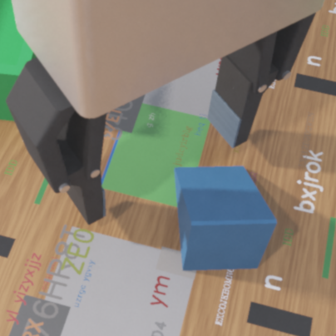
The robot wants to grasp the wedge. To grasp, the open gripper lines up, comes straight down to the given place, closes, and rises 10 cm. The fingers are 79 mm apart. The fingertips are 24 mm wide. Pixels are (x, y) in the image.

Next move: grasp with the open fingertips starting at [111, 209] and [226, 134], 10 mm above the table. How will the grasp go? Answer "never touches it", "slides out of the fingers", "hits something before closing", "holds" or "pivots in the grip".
slides out of the fingers
